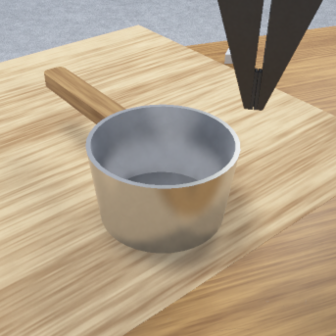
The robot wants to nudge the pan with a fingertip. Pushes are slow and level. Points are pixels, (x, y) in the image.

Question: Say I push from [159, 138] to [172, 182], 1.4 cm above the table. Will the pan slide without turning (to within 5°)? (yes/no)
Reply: no
